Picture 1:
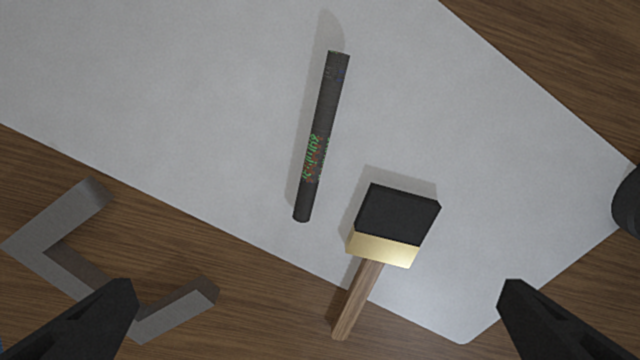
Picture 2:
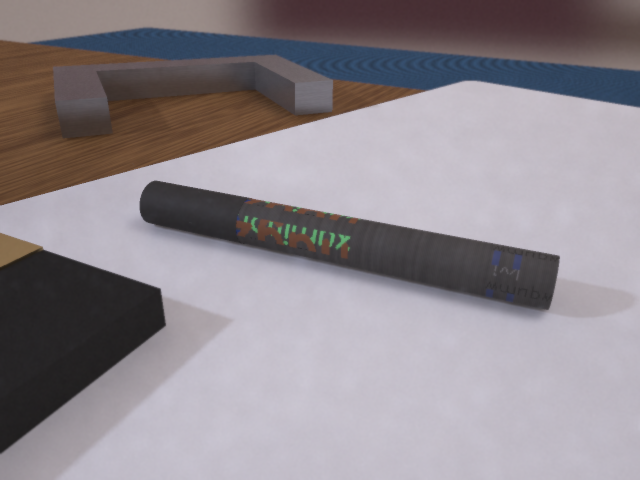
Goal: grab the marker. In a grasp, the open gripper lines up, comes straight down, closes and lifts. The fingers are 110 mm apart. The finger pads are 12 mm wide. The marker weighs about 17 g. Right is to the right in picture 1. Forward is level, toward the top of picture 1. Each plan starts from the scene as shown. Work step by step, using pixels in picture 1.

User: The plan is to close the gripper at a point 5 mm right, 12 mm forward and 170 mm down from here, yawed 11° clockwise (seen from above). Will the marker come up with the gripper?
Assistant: Open fingertips: [253, 94] and [394, 121]
Their height above the table: 4 mm
Way in: clear.
The fingers overlap it by 12 mm from their tips.
Width at the pads: 15 mm
Once gripped, the pads press on it head-on.
Weight: about 17 g
Center of mass: [317, 145], 30 mm horizontally from the middle of where it's gripped
The pads can hold that.
Answer: Yes.

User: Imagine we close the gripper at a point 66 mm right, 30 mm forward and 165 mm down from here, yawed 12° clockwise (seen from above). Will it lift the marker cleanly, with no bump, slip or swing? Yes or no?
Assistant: Open fingertips: [335, 68] and [480, 101]
Their height above the table: 9 mm
Way in: a finger hits the marker at [338, 61].
Answer: No

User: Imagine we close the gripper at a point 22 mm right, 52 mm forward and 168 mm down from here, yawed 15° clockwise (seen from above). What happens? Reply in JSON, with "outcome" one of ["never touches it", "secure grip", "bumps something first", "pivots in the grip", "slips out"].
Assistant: Open fingertips: [272, 29] and [423, 73]
Their height above the table: 7 mm
Way in: clear.
The fingers overlap it by 10 mm from their tips.
Width at the pads: 15 mm
Once gripped, the pads press on it head-on.
Weight: about 17 g
Center of mass: [317, 145], 70 mm horizontally from the middle of where it's gripped
The pads can hold that.
Answer: {"outcome": "secure grip"}

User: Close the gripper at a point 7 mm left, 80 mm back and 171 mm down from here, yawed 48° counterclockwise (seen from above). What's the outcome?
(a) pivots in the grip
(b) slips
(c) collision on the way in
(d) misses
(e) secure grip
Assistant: Open fingertips: [272, 245] and [354, 168]
Their height above the table: 3 mm
Way in: clear.
The fingers overlap it by 13 mm from their tips.
They meet a corner or a slope.
That's too steep for friction to hold.
Answer: b

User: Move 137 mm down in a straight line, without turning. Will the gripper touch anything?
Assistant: Path of the gripper's tip: [318, 292] to [318, 137]
Height above the table: 174 mm to 37 mm
Nothing is in the way.
Answer: No.

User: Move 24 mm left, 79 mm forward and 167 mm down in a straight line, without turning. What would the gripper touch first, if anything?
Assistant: Path of the gripper's tip: [318, 292] to [282, 8]
Height above the table: 174 mm to 7 mm
Nothing is in the way.
Answer: Nothing
